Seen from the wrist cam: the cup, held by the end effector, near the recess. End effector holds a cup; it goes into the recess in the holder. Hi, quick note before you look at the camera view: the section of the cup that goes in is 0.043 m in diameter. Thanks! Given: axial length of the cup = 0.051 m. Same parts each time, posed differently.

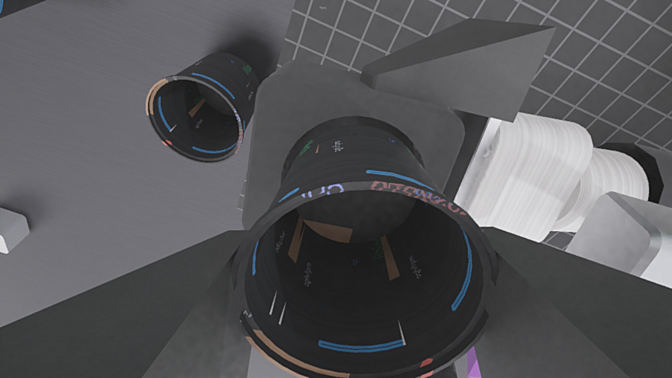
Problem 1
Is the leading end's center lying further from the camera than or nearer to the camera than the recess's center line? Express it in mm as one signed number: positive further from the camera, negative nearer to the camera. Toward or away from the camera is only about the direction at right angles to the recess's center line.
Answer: -4.0
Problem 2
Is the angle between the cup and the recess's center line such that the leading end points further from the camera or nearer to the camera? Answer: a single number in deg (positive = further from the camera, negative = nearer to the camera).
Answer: 0
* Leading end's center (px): [354, 189]
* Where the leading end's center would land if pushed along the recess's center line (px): [353, 177]

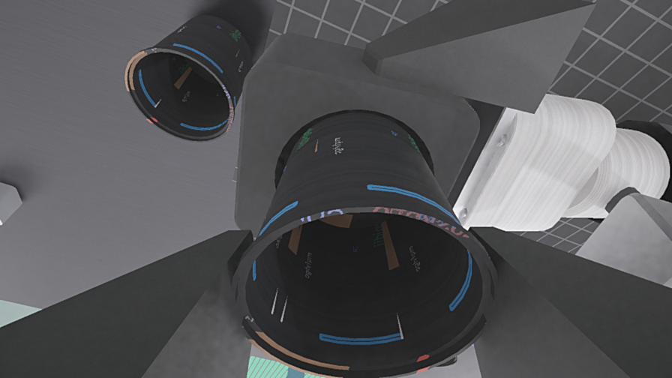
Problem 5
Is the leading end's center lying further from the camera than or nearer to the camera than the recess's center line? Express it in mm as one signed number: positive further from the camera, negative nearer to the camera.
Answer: -3.4
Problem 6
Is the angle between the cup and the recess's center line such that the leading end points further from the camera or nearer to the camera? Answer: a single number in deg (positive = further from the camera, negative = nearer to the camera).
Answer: 0
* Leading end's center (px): [354, 176]
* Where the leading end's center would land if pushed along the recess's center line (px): [354, 176]

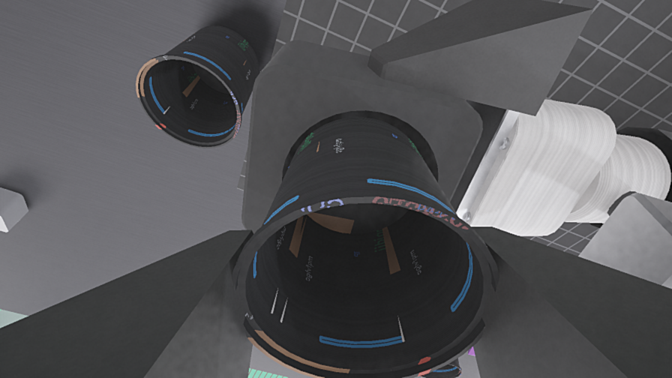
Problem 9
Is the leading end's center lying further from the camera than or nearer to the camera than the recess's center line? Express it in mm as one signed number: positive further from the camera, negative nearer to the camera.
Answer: -3.1
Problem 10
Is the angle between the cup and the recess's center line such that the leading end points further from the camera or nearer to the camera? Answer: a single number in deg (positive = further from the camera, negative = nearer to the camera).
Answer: +1
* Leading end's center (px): [356, 181]
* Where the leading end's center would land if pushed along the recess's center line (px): [355, 178]

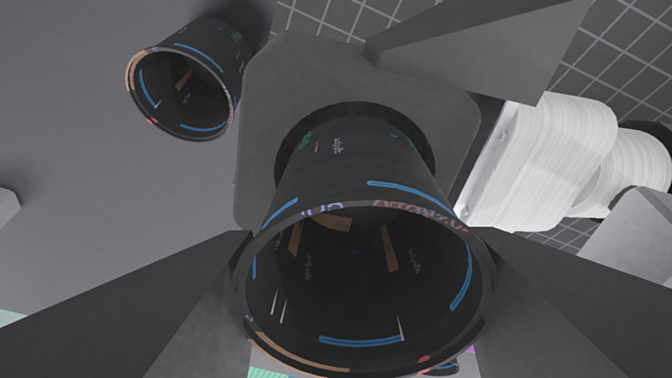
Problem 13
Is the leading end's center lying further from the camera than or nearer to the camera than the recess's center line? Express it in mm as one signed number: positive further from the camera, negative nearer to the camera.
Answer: 0.0
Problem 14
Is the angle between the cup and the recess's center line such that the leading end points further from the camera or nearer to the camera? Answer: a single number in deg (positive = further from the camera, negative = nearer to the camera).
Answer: 0
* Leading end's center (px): [354, 180]
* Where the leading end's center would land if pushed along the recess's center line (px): [354, 179]

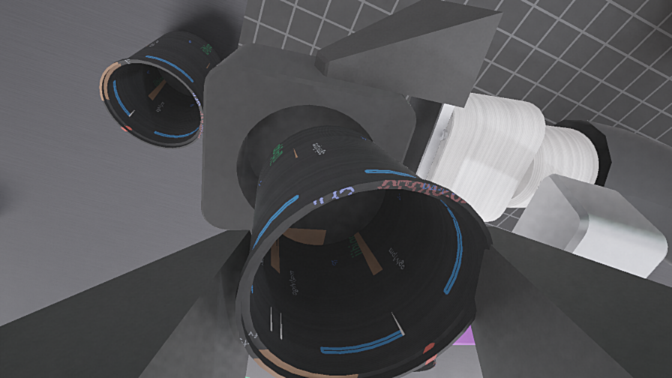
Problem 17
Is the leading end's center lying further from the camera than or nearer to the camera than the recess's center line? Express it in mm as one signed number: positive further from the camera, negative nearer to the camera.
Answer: -1.9
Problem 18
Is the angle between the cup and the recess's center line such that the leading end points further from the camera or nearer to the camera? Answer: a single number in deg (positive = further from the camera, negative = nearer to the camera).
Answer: +5
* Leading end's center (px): [325, 190]
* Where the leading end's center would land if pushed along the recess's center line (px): [324, 170]

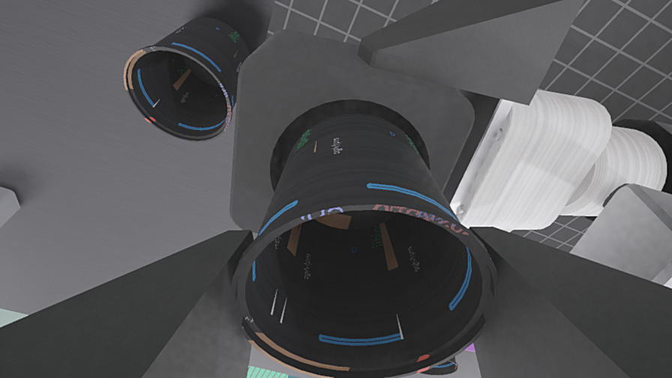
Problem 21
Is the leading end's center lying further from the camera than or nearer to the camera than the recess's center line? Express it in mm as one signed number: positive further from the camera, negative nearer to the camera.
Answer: -0.6
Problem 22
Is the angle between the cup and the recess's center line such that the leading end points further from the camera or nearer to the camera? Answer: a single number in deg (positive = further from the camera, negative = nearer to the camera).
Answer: -1
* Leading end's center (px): [353, 177]
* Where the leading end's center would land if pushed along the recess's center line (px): [353, 175]

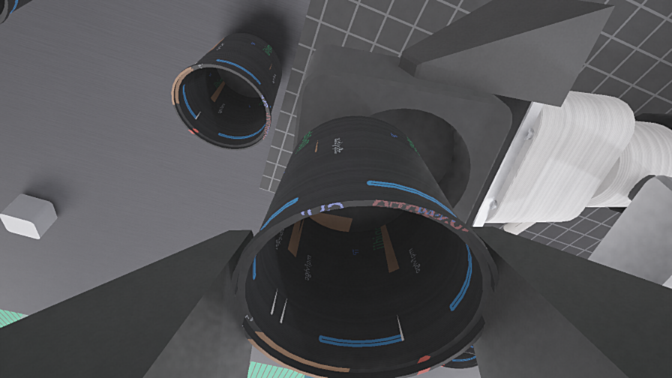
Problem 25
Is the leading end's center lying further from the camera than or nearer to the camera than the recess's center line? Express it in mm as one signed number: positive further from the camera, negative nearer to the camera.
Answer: -9.0
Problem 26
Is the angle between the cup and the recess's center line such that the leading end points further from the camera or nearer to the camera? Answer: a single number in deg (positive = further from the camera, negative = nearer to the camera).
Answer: 0
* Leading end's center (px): [354, 180]
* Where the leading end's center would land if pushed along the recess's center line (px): [353, 164]

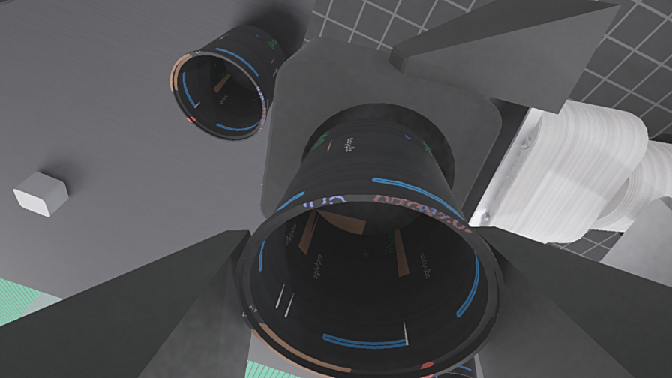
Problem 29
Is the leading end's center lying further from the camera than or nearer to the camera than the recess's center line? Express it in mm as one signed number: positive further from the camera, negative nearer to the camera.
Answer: -1.5
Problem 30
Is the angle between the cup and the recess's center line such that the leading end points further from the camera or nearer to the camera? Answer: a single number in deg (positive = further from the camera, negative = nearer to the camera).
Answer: 0
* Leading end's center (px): [369, 182]
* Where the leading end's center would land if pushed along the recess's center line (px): [369, 174]
